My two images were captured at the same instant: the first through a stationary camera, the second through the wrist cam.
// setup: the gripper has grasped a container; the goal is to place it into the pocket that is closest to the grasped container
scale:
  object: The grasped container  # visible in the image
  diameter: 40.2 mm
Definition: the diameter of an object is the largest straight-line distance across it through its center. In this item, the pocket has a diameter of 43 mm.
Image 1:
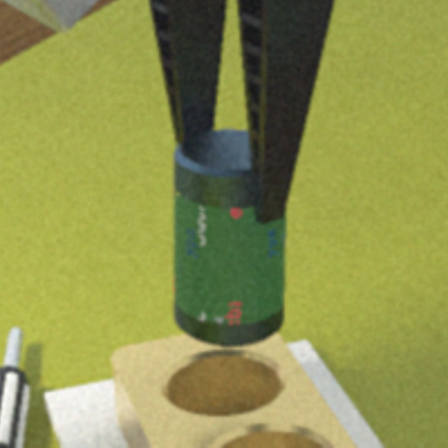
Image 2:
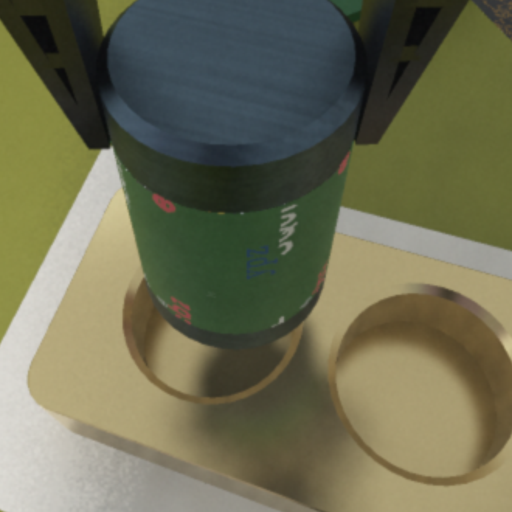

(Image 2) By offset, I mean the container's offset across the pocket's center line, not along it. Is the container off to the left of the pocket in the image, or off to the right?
It's off to the right.
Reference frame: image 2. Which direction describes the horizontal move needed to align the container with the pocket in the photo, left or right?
Left
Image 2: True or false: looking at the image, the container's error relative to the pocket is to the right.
True
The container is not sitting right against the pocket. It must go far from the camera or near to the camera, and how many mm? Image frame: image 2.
Far from the camera, by 1.5 mm.
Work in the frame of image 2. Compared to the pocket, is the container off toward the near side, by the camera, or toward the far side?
Toward the near side, 1.5 mm.
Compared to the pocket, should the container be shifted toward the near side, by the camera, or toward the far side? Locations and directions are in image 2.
Toward the far side, 1.5 mm.
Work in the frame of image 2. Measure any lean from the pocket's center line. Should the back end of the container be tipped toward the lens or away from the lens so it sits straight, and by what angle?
Toward the lens, 3°
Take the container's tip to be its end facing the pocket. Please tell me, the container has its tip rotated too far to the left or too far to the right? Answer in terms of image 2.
Too far to the left.
